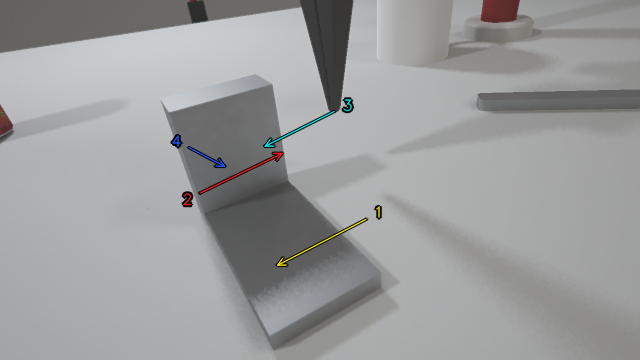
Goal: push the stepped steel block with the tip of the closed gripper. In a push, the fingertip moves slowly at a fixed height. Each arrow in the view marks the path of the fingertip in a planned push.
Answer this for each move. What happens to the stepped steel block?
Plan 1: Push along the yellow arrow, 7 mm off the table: It slides, and turns clockwise by about 30° (seen from above).
